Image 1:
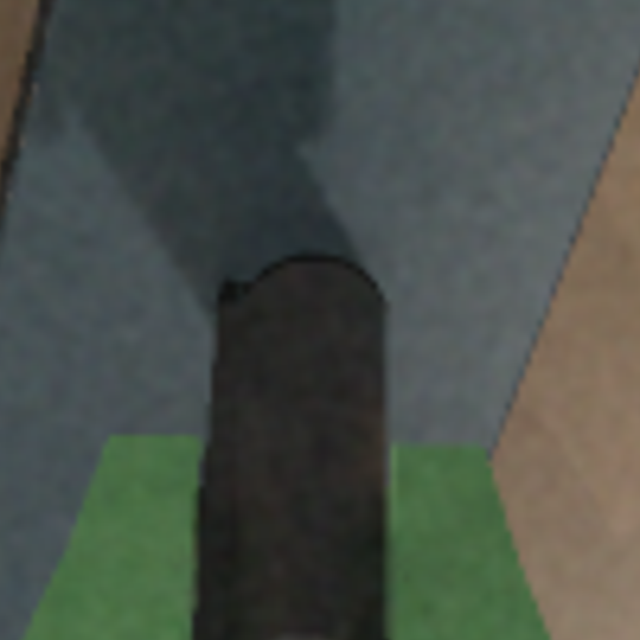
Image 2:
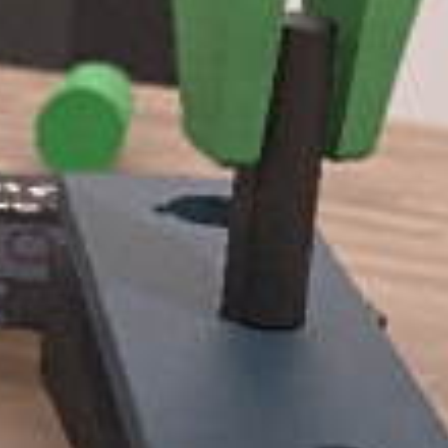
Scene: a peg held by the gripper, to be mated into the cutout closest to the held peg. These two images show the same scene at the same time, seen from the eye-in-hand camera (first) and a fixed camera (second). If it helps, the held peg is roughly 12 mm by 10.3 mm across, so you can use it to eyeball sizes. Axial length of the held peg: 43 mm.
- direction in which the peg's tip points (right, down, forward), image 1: [0.02, -0.62, 0.78]
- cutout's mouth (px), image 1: (313, 316)

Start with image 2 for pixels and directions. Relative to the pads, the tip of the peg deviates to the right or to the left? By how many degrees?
0°
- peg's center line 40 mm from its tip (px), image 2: (297, 38)
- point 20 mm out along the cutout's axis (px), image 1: (311, 481)
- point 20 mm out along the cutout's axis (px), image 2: (283, 180)
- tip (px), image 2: (268, 315)

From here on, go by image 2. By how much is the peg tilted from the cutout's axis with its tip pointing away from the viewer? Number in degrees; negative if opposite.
0
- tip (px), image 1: (313, 318)
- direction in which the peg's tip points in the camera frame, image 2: [-0.11, 0.98, 0.19]

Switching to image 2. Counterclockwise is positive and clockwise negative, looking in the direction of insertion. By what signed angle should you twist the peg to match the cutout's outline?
-14°

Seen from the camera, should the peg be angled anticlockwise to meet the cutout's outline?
No
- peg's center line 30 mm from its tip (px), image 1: (306, 577)
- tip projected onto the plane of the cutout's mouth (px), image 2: (268, 317)
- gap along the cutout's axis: 0.000 m
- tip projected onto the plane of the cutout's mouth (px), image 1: (313, 317)
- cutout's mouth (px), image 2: (267, 316)
